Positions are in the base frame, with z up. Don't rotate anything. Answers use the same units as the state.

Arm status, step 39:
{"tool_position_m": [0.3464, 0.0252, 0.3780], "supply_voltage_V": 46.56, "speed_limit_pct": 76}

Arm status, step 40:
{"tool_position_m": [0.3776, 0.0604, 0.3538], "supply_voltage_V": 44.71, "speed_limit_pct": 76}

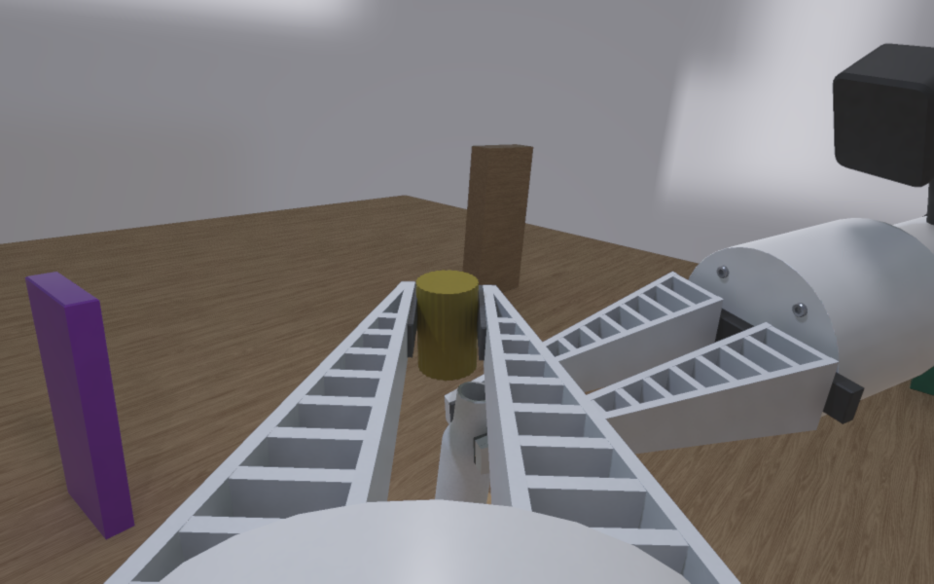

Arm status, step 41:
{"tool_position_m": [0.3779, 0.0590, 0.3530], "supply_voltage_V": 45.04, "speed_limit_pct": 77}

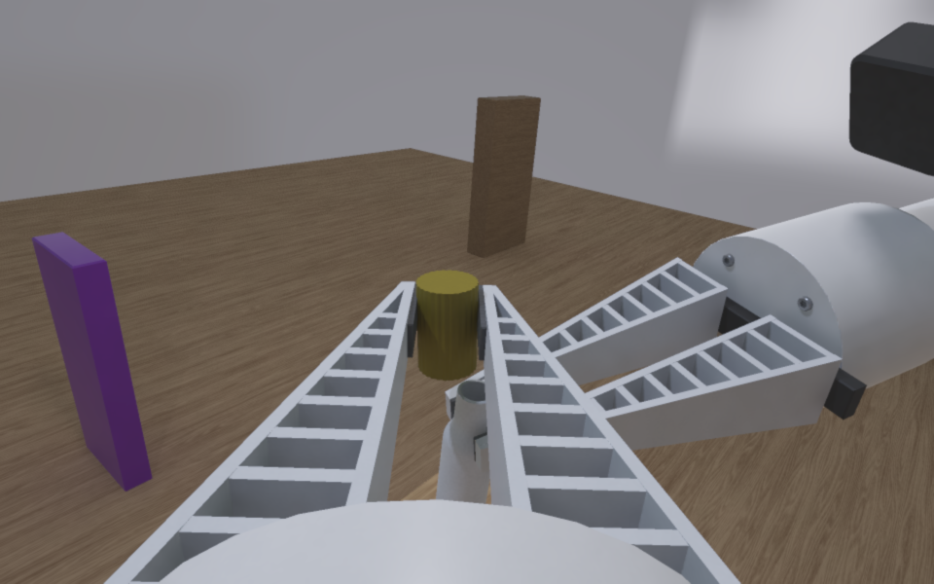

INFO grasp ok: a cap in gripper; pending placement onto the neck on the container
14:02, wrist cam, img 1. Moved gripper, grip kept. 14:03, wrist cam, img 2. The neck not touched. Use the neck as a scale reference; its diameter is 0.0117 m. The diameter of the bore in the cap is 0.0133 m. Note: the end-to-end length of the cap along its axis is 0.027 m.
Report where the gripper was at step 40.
[0.3776, 0.0604, 0.3538]
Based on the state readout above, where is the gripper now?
[0.3779, 0.0590, 0.3530]
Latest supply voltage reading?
45.04 V
